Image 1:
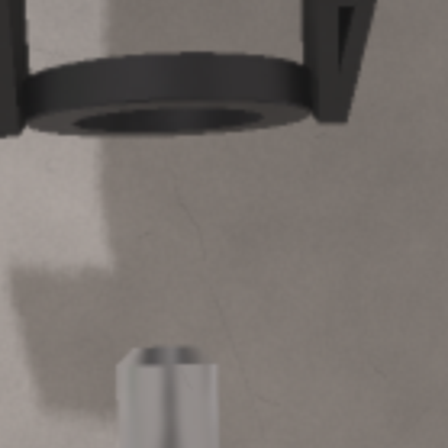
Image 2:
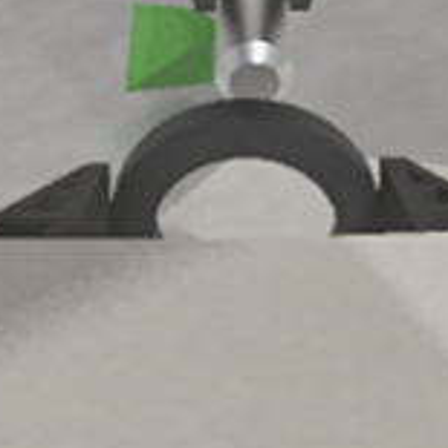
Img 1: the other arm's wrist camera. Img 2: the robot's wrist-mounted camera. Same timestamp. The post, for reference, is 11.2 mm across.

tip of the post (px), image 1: [166, 347]
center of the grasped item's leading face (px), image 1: [168, 120]
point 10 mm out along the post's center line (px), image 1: [162, 256]
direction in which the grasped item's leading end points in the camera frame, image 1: [0.04, 1.00, 0.07]
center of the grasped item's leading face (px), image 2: [245, 213]
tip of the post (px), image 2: [254, 83]
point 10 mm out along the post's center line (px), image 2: [255, 123]
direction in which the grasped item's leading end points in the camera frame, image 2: [0.03, -0.44, 0.90]
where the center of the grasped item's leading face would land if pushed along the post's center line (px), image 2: [245, 97]
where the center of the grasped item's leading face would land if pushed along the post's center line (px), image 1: [178, 347]
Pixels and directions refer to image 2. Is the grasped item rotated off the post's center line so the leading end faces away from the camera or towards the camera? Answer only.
away
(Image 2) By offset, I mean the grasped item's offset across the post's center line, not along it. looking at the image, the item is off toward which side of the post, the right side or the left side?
the left side
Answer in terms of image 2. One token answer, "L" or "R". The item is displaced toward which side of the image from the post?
L
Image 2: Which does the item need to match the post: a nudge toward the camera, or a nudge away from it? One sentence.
It needs a nudge toward the camera.
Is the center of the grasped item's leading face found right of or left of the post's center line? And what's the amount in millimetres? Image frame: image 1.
right, 1.3 mm
